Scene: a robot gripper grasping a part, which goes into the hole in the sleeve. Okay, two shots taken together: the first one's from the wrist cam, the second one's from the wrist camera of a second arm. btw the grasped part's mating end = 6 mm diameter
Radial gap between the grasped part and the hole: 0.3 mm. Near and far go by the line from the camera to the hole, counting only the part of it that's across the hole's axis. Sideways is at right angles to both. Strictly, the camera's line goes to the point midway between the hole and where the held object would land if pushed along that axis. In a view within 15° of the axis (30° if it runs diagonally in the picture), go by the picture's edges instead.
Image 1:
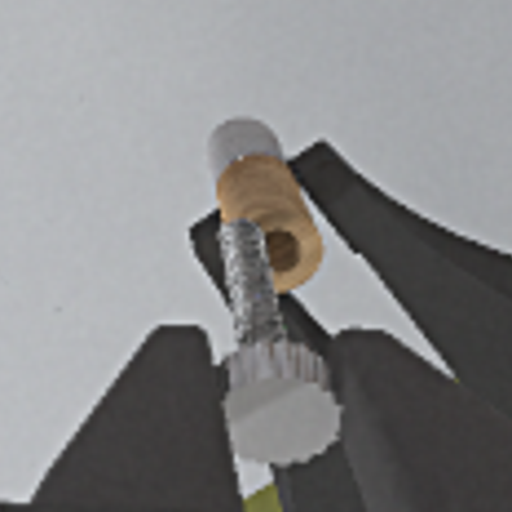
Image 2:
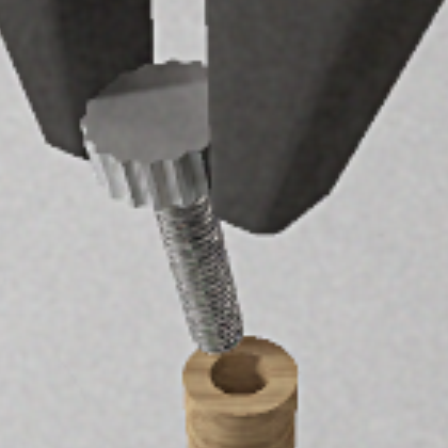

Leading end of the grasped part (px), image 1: [240, 234]
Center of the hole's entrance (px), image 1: [278, 251]
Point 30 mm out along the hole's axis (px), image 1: [324, 379]
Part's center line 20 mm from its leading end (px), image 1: [261, 342]
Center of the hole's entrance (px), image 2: [240, 373]
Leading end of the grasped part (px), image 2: [218, 334]
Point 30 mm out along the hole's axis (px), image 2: [237, 127]
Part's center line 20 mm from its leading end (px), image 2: [185, 206]
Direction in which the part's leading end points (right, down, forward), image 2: [0.15, 0.72, 0.68]
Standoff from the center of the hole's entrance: 0.8 mm
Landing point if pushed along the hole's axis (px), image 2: [218, 339]
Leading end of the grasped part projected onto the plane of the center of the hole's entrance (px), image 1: [240, 232]
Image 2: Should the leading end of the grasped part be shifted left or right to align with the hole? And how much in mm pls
2.3 mm right
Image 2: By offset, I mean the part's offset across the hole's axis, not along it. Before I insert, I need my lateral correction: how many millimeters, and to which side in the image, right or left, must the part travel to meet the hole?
2.3 mm, right
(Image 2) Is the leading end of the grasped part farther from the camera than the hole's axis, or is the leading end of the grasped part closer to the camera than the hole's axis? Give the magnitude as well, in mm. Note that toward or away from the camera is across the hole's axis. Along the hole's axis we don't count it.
5.6 mm farther
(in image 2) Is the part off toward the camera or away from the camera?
away from the camera
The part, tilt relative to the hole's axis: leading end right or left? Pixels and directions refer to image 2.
Right
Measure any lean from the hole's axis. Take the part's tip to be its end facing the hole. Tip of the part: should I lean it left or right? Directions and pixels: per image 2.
Left.
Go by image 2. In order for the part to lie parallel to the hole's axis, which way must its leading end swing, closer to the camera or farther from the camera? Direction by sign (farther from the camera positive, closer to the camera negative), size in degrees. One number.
-10
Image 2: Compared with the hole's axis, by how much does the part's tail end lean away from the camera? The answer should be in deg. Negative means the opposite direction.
-10
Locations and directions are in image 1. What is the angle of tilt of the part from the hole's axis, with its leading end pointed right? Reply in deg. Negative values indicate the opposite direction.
4
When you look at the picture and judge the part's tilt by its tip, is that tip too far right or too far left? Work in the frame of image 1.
The tip is too far right.
